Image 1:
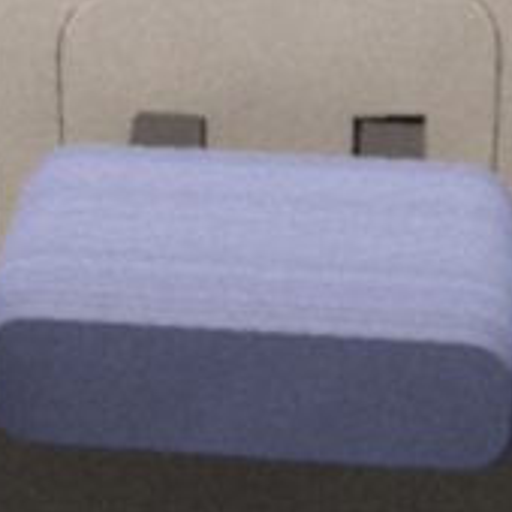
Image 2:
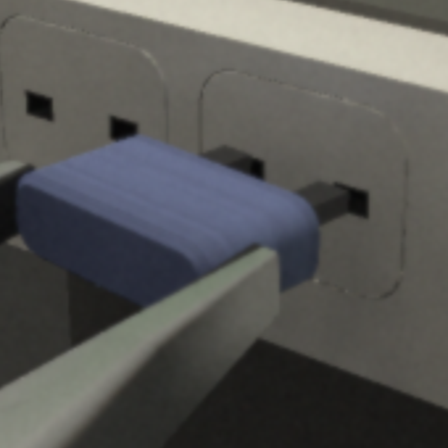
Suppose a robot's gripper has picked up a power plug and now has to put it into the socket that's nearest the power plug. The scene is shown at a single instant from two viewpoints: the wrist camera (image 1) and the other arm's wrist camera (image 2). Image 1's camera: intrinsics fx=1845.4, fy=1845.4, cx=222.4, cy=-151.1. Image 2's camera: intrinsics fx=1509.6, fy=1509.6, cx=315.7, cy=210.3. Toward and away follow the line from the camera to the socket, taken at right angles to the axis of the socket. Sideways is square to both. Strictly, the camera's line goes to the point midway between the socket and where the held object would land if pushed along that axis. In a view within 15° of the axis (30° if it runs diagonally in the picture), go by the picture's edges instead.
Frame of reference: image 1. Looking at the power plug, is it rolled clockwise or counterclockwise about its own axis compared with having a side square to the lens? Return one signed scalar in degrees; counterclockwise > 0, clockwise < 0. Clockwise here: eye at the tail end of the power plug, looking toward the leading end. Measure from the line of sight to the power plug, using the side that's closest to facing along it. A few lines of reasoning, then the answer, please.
Across its leading end, its midline runs from [138, 126] to [425, 140]
Square to the camera, that would run from [138, 112] to [424, 155]
So it's rolled about 6° counterclockwise
Answer: 6

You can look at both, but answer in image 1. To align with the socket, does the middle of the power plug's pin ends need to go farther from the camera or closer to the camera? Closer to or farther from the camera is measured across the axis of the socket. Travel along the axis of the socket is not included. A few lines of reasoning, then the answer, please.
Image 1: leading end at [280, 133], socket at [278, 138]
Image 2: leading end at [286, 177], socket at [298, 184]
Let g be the gap along the axis, d the offset away from image 1's camera, and s the offset to the right in image 1
s ≈ 0.2 mm
In image 1 it looks -0.4 mm out along the axis: 0.5 g + 0.87 d = -0.4
In image 2 it looks -2.0 mm across the axis (down is positive): 0.84 d + 0.54 s = -2.0
Solving: g = 3.6 mm, d = -2.5 mm
Answer: Farther

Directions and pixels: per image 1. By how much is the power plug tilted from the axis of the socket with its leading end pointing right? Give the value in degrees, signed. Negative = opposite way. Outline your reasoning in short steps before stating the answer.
Leading end at [280, 133]
30 mm back along its center line: [255, 312]
If it were straight, that would be at [291, 314]
The difference has a component of 35.4 px left
At about 12.04 px/mm, that's 35.4 / 12.04 = 2.9 mm
Its tail end leans asin(2.9 / 30) = 6° that way, so its leading end points right
Answer: 6

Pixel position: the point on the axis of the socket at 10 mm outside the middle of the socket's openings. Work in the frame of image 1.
[281, 191]

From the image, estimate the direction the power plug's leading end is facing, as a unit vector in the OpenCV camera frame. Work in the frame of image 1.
[0.10, -0.35, 0.93]

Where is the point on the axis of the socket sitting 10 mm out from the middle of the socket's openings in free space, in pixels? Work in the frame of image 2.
[262, 202]

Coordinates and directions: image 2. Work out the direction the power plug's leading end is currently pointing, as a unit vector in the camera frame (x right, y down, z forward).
[0.66, -0.29, 0.69]

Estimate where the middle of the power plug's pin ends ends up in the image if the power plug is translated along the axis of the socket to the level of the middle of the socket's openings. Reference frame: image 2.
[298, 171]

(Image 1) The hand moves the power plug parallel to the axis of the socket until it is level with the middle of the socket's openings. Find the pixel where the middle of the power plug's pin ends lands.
[279, 116]

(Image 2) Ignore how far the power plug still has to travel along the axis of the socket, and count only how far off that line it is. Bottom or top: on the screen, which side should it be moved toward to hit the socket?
bottom

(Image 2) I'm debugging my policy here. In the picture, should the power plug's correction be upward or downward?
Downward
